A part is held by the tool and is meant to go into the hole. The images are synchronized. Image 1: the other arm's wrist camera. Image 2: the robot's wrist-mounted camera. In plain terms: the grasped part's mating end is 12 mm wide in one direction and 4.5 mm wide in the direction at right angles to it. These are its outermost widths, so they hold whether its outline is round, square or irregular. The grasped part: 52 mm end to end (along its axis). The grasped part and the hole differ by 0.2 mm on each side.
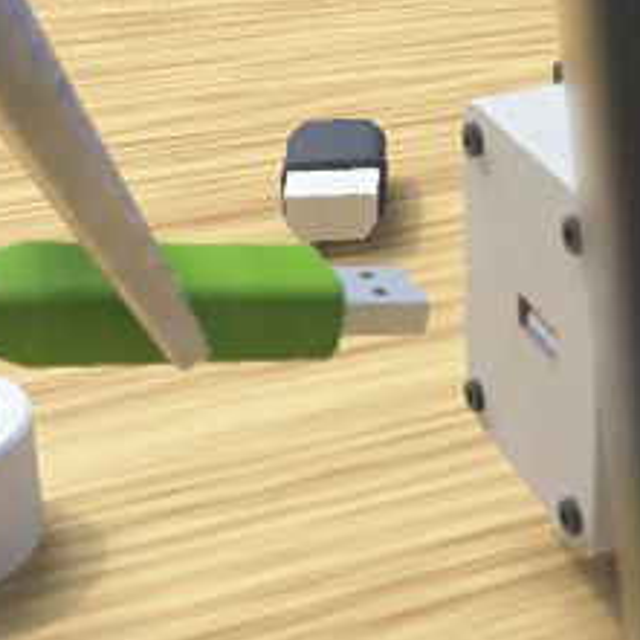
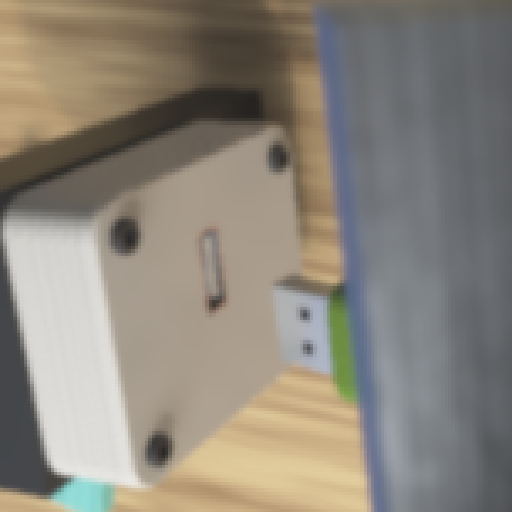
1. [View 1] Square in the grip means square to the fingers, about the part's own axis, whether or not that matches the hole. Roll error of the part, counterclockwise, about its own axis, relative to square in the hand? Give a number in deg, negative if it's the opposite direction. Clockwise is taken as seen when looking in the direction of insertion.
0
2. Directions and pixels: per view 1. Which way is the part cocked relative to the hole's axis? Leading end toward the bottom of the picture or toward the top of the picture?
down
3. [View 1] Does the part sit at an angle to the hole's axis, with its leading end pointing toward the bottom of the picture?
yes
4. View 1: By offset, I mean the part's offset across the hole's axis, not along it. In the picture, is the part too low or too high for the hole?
It's too high in the picture.
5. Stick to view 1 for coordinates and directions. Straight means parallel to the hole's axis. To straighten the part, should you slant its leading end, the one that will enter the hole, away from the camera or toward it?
toward
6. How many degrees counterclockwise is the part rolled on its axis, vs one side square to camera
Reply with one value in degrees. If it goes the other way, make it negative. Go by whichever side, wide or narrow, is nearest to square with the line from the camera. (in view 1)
-24
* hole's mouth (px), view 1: (537, 328)
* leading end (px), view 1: (412, 299)
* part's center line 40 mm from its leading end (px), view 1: (85, 302)
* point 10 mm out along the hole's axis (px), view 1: (467, 346)
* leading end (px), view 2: (286, 316)
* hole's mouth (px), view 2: (212, 270)
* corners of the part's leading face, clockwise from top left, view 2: (270, 284), (292, 272), (301, 348), (280, 360)
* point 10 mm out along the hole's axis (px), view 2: (269, 275)
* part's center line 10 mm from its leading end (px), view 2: (340, 331)
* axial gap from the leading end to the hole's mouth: 16 mm
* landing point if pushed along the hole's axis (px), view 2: (190, 306)
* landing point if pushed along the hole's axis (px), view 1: (527, 272)
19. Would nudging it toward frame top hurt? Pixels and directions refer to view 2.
No
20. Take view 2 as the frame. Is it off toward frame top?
No
